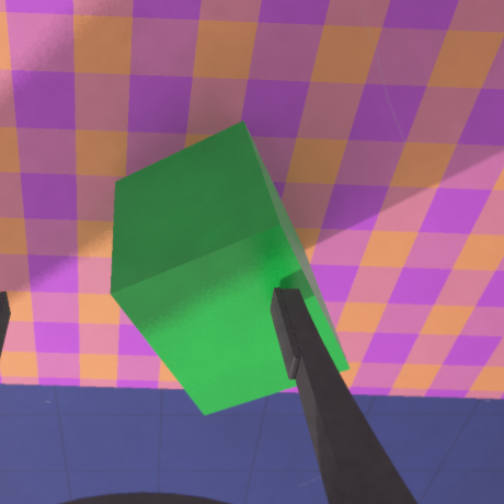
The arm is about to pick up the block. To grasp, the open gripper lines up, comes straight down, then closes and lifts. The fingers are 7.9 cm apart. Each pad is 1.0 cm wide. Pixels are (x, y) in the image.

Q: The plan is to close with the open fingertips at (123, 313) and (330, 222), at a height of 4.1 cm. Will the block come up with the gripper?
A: Yes
